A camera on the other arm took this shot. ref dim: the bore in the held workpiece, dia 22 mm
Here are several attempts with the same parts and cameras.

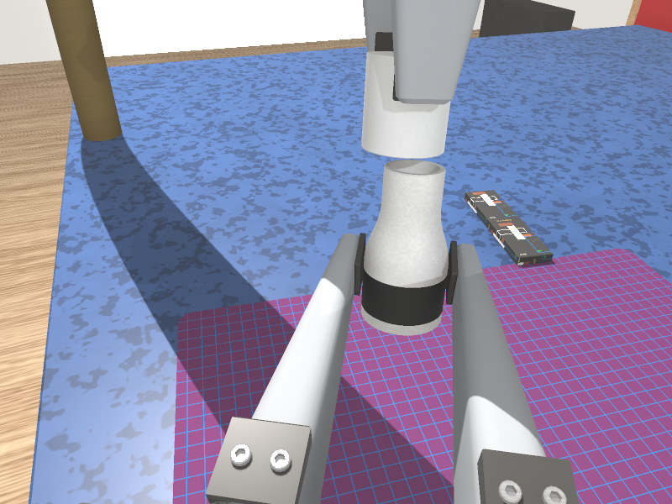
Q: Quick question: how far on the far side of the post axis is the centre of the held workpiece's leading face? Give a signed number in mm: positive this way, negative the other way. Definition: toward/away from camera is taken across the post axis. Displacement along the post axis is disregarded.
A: -1
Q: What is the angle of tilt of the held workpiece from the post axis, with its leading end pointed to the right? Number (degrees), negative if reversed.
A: -0.6
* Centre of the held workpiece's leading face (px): (402, 148)
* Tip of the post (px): (414, 166)

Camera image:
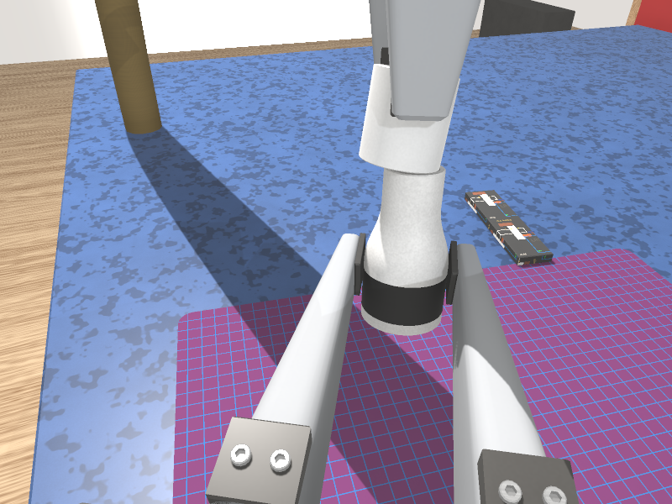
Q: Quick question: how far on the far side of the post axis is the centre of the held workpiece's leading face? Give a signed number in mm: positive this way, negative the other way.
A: -2
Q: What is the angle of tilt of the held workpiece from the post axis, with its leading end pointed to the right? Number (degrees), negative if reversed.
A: -6.4
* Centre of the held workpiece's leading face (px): (398, 161)
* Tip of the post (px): (414, 166)

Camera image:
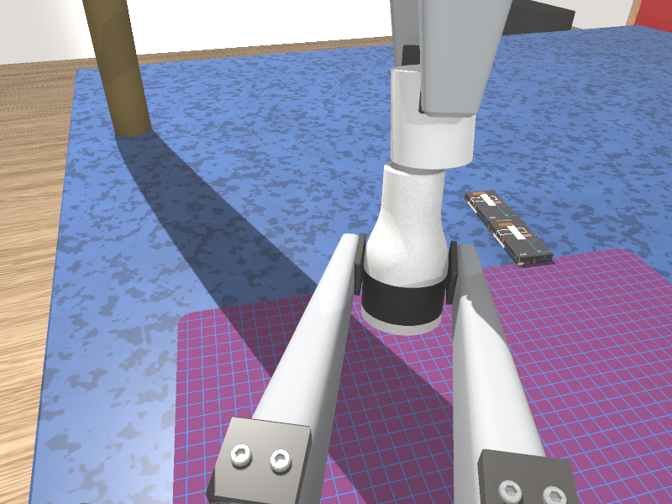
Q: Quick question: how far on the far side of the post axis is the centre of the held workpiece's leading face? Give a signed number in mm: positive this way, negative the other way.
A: +2
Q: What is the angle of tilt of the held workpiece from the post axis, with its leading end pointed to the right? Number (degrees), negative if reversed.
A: +3.8
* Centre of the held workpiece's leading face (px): (431, 158)
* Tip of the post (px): (414, 166)

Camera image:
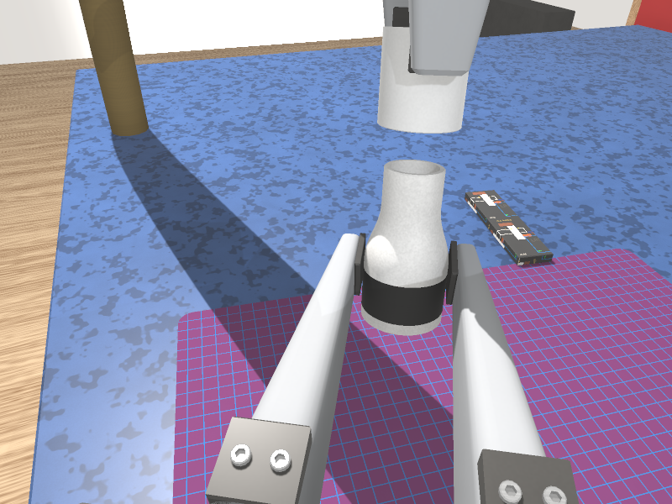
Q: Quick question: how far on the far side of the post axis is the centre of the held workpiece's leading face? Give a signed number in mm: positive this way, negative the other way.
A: 0
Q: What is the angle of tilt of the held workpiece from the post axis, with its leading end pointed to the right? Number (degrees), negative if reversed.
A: 0.0
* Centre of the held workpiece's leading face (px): (418, 125)
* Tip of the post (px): (414, 166)

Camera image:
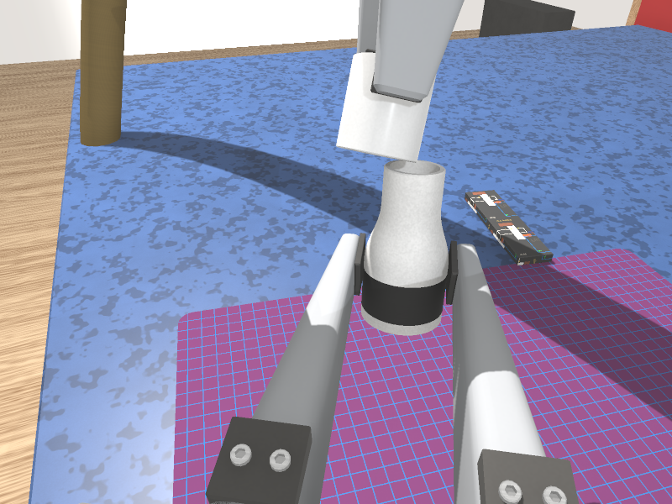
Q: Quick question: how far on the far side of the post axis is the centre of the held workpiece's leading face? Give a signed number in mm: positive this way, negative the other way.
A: -3
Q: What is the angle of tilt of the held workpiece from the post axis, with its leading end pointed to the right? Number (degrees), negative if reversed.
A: -7.6
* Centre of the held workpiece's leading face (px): (376, 154)
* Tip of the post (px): (414, 166)

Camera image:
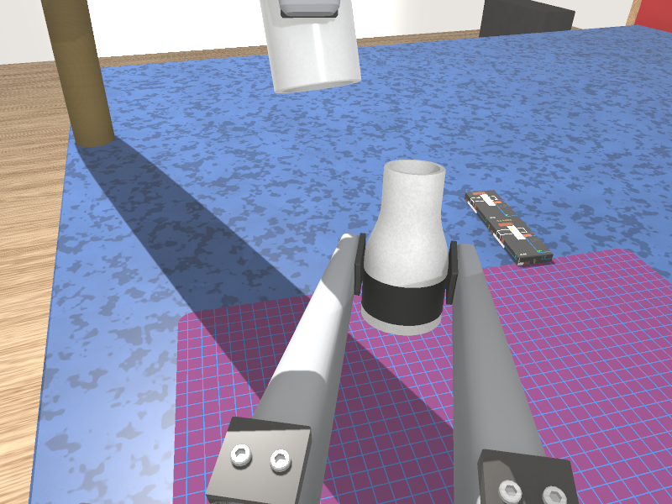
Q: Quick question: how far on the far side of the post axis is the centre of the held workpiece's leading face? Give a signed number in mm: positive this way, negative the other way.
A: -4
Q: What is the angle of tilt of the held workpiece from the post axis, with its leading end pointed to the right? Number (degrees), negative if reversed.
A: +10.4
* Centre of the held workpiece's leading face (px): (318, 86)
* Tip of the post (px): (414, 166)

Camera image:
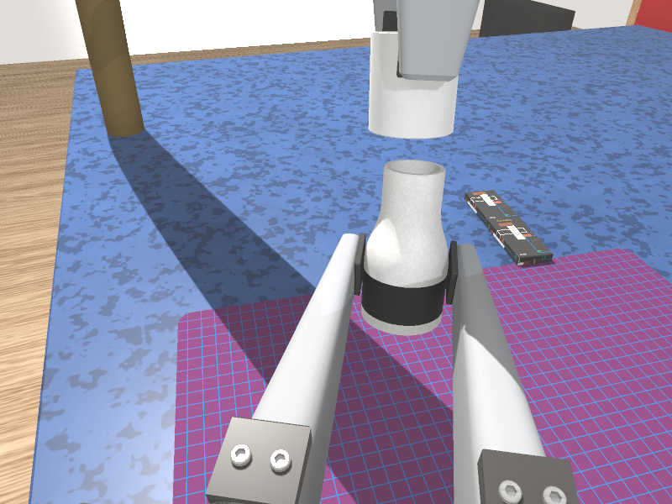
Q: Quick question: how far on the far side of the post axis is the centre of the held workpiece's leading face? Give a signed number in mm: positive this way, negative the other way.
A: -2
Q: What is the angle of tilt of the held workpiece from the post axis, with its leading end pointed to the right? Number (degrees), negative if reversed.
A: +1.7
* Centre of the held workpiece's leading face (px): (410, 129)
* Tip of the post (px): (414, 166)

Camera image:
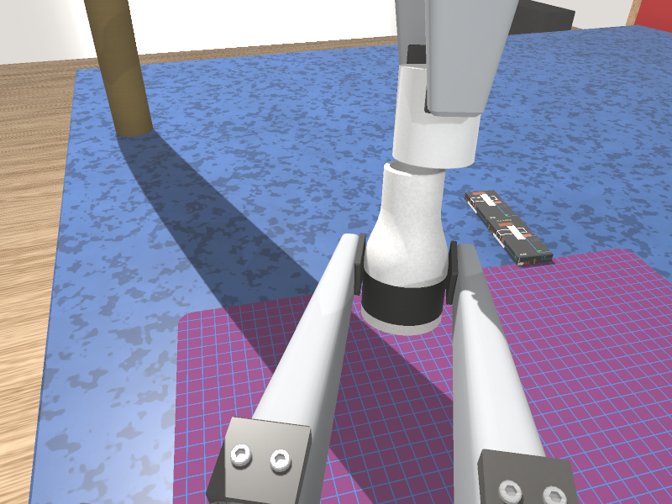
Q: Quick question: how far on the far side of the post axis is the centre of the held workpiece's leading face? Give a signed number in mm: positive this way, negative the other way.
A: +2
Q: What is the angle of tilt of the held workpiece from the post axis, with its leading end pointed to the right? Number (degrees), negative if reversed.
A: 0.0
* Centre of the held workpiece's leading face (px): (432, 158)
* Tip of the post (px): (414, 166)
